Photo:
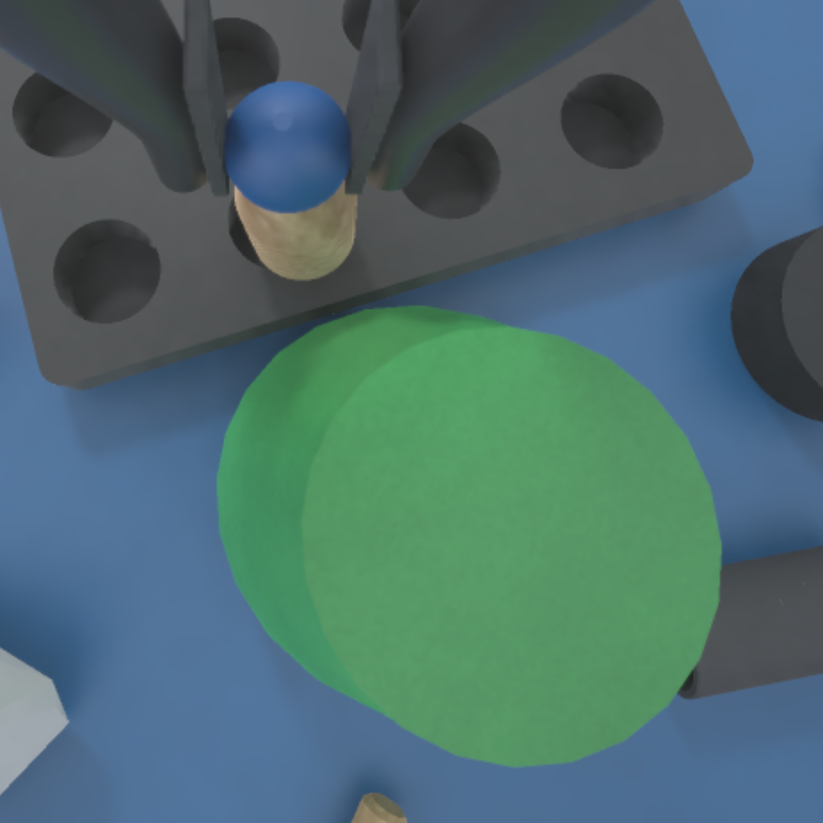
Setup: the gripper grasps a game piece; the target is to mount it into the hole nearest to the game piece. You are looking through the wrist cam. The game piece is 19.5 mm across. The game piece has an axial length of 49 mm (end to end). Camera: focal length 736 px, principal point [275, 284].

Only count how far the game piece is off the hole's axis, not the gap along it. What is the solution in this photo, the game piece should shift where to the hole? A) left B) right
A
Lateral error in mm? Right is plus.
4.5 mm
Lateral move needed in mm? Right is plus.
-4.5 mm
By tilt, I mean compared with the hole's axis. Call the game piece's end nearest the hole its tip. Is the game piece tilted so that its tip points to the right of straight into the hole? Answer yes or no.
yes
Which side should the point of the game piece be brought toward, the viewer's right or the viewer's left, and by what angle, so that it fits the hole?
The viewer's left, 5°
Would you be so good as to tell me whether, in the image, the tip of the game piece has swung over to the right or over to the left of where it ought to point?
It has swung 5° over to the right.
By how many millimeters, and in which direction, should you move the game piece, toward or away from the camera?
3.5 mm away from the camera
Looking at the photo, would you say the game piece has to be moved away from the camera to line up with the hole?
Yes
